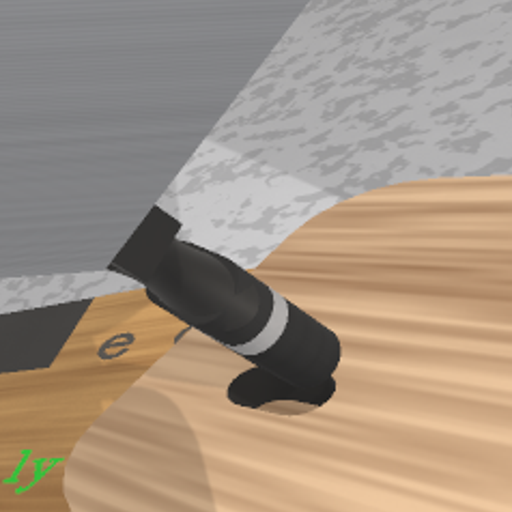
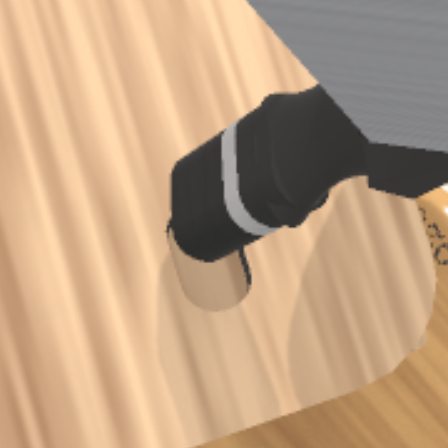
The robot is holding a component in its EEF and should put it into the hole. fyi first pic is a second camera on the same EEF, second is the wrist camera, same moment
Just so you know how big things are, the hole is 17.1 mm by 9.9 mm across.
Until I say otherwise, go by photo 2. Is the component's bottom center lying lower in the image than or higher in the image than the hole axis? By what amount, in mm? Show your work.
Bottom at (198, 209), hole at (209, 255)
Gap along the axis ≈ 7.8 mm
Pushed straight in, it lands at (197, 223)
Its miss has a component of 31.0 px toward the top of the picture
Scale that way ≈ 6.55 px/mm
Offset = 31.0 / 6.55 = 4.7 mm
Final answer: 4.7 mm higher
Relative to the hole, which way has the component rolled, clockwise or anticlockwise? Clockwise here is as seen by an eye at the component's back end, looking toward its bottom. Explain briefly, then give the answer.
Across its bottom, its midline runs from (196, 161) to (201, 260)
Matched to the hole, that would run from (183, 160) to (213, 260)
So it's rolled about 15° clockwise
Final answer: Clockwise
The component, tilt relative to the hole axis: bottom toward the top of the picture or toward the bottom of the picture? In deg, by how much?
10° down
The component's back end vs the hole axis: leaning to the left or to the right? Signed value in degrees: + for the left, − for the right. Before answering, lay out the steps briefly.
Bottom at (198, 209)
20 mm back along its center line: (287, 157)
If it were straight, that would be at (203, 166)
The difference has a component of 84.2 px to the right
At about 8.61 px/mm, that's 84.2 / 8.61 = 9.8 mm
Its back end leans asin(9.8 / 20) = 29° that way, so its bottom points to the left
Final answer: -29
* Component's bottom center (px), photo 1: (293, 349)
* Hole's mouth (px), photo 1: (279, 388)
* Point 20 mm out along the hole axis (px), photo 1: (233, 274)
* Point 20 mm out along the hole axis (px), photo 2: (215, 222)
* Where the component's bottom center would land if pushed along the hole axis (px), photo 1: (310, 393)
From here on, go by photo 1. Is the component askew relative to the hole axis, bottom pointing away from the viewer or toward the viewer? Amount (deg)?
22° away
